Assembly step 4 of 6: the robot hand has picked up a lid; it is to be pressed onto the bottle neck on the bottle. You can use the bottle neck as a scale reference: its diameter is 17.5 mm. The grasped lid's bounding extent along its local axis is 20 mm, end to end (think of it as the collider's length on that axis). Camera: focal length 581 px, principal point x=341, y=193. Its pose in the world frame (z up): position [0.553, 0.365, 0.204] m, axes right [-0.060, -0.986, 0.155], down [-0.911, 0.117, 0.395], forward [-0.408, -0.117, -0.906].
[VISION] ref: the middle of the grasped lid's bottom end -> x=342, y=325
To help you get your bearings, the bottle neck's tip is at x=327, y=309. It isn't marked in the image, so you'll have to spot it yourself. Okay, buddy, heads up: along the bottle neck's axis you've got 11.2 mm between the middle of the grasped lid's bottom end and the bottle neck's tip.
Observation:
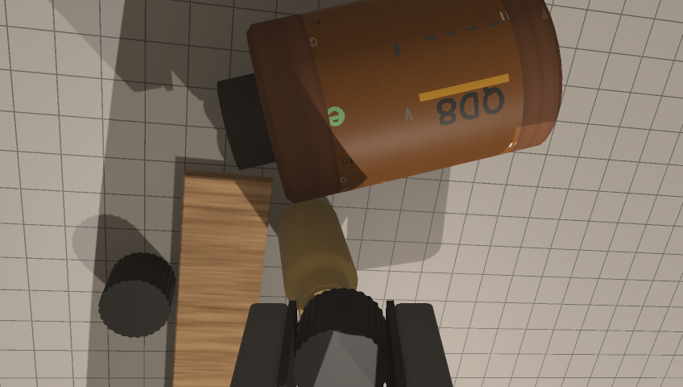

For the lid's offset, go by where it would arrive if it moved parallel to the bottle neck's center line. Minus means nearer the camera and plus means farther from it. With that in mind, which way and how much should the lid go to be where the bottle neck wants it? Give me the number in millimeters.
+1 mm

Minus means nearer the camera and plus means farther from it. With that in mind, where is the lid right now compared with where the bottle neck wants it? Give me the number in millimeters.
-1 mm

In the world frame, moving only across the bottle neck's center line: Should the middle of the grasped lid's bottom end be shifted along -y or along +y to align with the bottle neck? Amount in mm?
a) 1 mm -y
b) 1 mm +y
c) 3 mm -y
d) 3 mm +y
d

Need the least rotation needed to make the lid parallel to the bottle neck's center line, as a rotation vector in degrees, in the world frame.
[11, -3, 0]

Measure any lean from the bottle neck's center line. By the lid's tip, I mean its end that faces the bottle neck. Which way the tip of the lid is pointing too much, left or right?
It points too much to the right.

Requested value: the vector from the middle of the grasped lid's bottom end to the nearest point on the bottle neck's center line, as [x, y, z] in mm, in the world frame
[-1.9, 3.1, 0.0]

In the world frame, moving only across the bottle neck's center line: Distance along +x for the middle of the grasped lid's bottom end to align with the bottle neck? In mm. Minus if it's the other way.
-2

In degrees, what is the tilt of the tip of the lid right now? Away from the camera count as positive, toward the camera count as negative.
+4.6°

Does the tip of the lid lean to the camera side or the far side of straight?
It leans to the far side, by 4.6°.
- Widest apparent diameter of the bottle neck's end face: 57 px
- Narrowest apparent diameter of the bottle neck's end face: 47 px
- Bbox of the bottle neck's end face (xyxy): [298, 285, 355, 333]
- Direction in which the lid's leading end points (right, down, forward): [0.03, -0.36, 0.93]
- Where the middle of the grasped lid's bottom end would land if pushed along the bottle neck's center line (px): x=337, y=302
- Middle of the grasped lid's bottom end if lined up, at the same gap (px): x=332, y=332
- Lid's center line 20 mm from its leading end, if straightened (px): x=355, y=372
